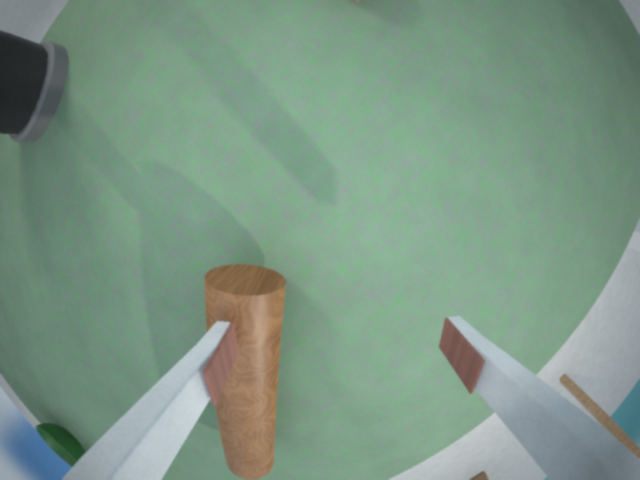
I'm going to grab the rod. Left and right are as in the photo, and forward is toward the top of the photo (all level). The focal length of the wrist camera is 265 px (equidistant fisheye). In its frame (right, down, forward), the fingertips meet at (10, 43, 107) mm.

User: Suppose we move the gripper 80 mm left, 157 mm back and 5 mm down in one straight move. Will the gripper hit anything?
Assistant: No

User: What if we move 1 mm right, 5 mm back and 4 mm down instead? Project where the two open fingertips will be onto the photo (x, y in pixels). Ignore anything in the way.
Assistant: (241, 341) and (437, 336)

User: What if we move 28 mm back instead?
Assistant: (245, 384) and (429, 378)

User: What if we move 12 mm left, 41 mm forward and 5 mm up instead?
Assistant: (192, 251) and (434, 250)

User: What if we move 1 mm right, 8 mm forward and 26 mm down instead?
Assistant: (250, 298) and (425, 295)
